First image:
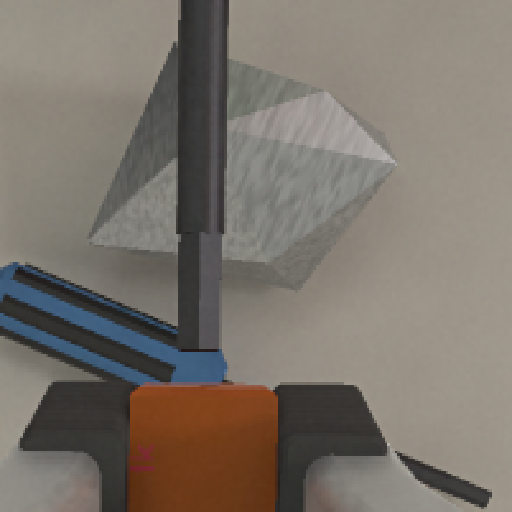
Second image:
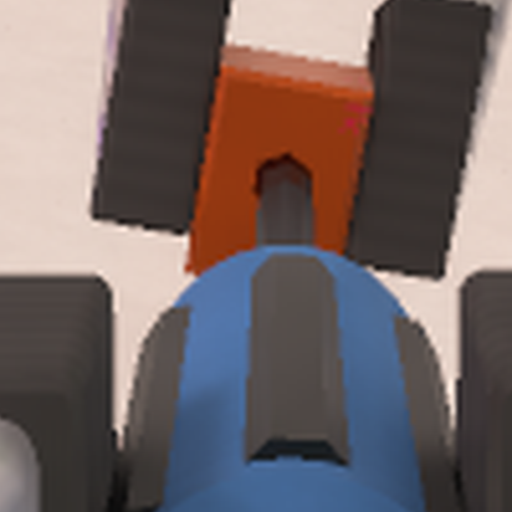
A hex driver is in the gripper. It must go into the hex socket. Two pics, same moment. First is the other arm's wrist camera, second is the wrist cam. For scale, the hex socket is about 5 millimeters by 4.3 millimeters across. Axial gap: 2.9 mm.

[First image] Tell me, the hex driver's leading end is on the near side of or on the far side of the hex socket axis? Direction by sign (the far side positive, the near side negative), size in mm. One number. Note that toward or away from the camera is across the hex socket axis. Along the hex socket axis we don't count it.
0.0
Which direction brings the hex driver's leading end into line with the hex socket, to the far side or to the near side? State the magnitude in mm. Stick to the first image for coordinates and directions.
0.0 mm
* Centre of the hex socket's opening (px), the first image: x=200, y=385
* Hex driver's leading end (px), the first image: x=198, y=351
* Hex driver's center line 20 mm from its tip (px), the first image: x=202, y=114
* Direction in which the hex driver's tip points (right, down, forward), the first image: [-0.01, 0.99, 0.12]
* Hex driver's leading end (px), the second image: x=285, y=189
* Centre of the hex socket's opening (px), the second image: x=282, y=183
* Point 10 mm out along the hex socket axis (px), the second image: x=282, y=204
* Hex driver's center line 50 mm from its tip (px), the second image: x=286, y=321
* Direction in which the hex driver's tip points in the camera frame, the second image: [0.04, -0.30, 0.95]
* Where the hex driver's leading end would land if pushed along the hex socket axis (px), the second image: x=285, y=183
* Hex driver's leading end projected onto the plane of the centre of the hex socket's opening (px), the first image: x=198, y=385
